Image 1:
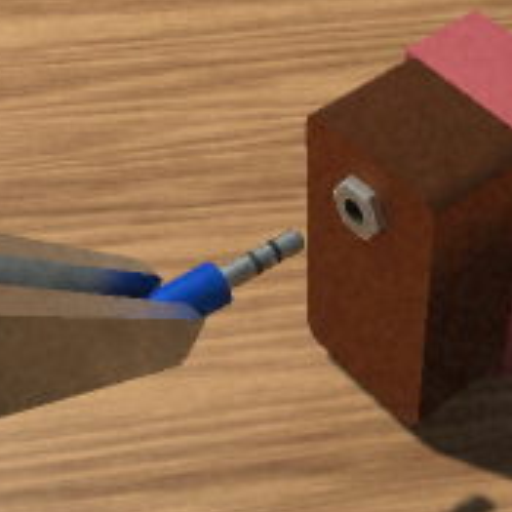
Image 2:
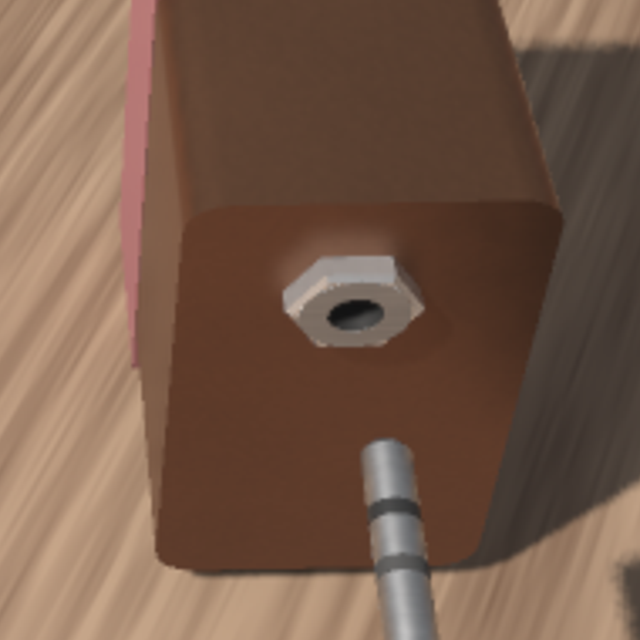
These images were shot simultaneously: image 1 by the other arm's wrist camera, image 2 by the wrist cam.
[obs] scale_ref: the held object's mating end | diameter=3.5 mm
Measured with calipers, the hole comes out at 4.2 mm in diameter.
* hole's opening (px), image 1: x=354, y=211
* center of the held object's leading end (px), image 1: x=299, y=238
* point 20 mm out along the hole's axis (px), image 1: x=246, y=277
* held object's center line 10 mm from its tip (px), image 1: x=241, y=269
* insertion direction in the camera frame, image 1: [0.73, -0.46, 0.51]
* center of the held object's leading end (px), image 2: x=385, y=447
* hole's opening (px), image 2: x=355, y=314
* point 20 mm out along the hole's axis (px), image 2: x=410, y=609
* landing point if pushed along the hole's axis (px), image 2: x=357, y=303
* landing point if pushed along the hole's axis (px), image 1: x=354, y=204
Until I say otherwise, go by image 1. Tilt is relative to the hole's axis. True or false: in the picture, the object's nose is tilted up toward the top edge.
False
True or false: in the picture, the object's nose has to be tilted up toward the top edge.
True
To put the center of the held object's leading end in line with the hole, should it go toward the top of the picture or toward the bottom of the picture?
down
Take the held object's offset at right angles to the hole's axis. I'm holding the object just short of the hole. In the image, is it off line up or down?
up
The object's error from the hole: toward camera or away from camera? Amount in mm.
Toward camera, 1.2 mm.
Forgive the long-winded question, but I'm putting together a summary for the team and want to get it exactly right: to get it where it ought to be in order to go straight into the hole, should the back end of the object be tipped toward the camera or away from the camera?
Toward
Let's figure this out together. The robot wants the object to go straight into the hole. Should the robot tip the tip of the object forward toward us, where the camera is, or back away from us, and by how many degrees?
Back away from us, 2 degrees.
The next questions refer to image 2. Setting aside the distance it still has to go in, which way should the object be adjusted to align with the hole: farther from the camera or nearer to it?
Farther
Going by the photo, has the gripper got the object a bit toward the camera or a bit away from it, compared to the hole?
A bit toward the camera, 1.5 mm.
